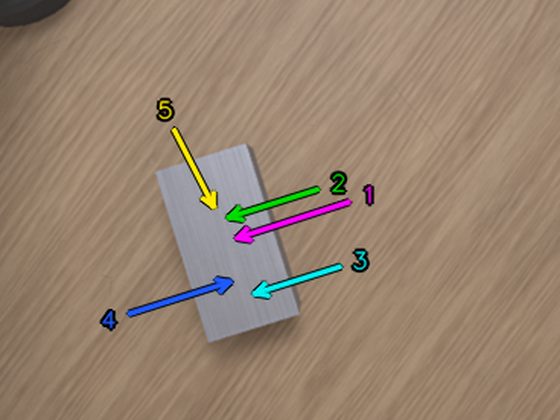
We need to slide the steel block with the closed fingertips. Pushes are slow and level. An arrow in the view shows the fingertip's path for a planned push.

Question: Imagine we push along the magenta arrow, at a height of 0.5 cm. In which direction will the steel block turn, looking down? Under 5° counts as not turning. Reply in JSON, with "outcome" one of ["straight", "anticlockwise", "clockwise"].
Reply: {"outcome": "straight"}
